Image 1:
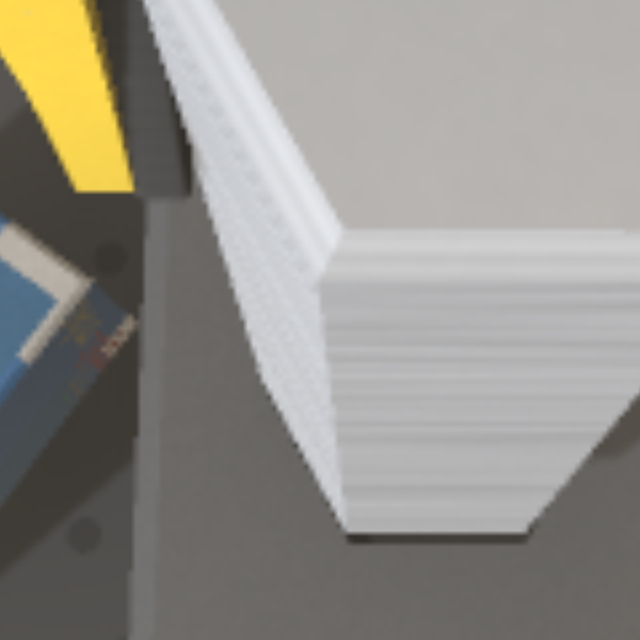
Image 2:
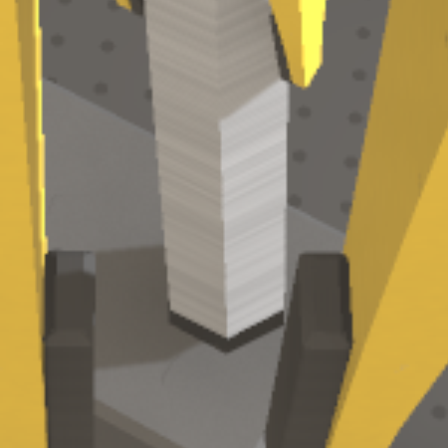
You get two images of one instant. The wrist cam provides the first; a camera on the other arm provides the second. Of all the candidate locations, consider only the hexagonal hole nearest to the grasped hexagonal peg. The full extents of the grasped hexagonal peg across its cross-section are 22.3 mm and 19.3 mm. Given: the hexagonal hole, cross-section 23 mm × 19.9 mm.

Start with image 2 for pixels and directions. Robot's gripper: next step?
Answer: Tilt the grasped hexagonal peg's upper end 4 degrees to the right and 2 degrees toward the viewer, pivoting on its lower end. Then guide it straight in.
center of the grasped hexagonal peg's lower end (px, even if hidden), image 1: [435, 382]
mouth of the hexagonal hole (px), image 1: [438, 388]
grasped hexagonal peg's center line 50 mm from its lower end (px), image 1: [462, 244]
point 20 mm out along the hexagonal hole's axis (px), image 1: [419, 342]
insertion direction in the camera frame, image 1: [0.04, 0.32, 0.95]
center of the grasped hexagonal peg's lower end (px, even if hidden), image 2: [227, 284]
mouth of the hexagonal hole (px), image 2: [226, 294]
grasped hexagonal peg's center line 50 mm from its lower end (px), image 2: [221, 118]
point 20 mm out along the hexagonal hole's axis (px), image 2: [231, 239]
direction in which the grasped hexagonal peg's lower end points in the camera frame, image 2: [0.04, 0.50, 0.86]
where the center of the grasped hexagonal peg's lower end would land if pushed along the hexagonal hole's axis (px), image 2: [226, 293]
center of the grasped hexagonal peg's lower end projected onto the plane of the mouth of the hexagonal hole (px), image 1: [438, 389]
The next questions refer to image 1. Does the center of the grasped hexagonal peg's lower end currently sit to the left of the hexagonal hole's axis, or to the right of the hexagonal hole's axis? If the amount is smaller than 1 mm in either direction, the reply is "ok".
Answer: ok
